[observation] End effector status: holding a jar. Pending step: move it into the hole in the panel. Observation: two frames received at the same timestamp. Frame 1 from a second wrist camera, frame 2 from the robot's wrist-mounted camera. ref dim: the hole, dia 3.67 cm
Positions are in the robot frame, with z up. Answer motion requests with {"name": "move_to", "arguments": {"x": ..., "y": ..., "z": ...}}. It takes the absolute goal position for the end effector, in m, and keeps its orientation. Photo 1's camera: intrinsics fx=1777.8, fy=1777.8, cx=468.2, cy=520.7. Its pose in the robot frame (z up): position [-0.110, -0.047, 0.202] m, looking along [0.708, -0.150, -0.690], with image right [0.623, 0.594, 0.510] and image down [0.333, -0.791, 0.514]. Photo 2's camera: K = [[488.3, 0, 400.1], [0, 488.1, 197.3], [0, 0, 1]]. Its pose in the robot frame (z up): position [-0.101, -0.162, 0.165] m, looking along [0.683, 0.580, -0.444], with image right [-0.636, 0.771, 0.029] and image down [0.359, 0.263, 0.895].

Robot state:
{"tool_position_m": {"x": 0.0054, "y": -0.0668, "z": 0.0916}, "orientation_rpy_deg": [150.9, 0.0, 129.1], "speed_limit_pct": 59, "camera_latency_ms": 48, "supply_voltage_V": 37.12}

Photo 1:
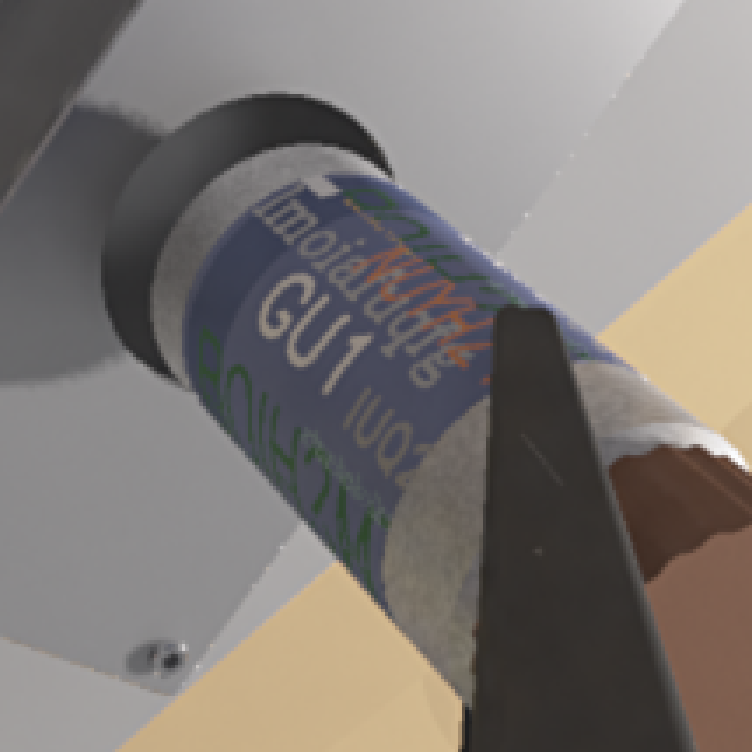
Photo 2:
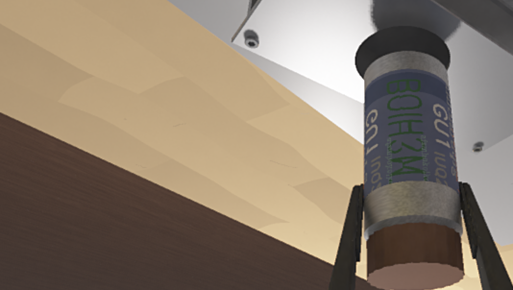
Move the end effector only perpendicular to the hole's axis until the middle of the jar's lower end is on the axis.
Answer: {"name": "move_to", "arguments": {"x": 0.0068, "y": -0.0668, "z": 0.0916}}

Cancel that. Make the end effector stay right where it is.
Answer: {"name": "move_to", "arguments": {"x": 0.0054, "y": -0.0668, "z": 0.0916}}
